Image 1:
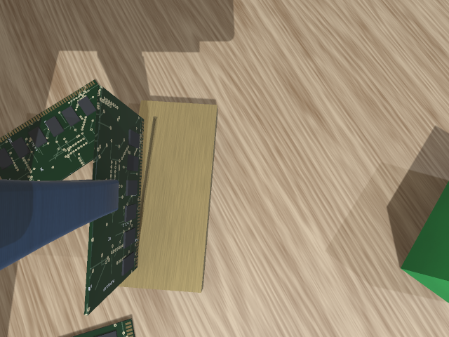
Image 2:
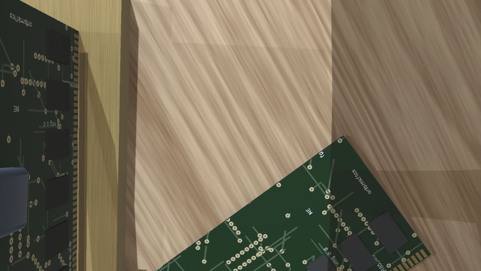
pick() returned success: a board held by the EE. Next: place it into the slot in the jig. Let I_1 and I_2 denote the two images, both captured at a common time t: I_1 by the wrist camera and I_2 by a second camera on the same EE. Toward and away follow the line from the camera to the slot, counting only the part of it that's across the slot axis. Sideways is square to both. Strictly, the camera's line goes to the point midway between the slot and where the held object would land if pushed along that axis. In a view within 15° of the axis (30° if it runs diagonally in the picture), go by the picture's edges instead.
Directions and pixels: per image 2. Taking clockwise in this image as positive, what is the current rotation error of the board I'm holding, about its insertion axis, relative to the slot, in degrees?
-3°
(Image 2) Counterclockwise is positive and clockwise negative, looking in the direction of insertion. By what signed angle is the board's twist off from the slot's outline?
+3°
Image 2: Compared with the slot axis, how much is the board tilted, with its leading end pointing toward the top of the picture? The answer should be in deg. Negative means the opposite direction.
-9
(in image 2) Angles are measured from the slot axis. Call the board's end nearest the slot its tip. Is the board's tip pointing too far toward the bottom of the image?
Yes
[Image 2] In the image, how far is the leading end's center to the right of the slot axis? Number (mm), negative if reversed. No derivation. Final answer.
+1
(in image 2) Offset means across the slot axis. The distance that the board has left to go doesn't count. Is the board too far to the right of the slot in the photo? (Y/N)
Y
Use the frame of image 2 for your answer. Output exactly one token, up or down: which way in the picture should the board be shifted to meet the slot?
down
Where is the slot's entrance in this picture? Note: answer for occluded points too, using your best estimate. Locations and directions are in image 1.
(145, 181)
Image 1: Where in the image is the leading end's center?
(139, 191)
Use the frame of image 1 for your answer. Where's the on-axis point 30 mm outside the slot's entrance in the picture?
(128, 172)
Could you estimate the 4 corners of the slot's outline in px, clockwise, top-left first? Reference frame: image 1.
(153, 117), (156, 117), (137, 253), (132, 252)
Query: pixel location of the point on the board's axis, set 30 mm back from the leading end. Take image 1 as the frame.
(120, 193)
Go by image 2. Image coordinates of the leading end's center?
(75, 175)
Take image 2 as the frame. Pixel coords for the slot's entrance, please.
(82, 192)
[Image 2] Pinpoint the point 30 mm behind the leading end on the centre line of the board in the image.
(33, 187)
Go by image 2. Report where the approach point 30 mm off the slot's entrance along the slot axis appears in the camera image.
(47, 223)
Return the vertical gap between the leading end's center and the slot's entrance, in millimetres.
8 mm
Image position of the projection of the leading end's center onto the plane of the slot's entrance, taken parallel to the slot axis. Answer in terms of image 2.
(82, 169)
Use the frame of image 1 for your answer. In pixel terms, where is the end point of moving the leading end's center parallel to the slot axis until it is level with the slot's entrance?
(143, 192)
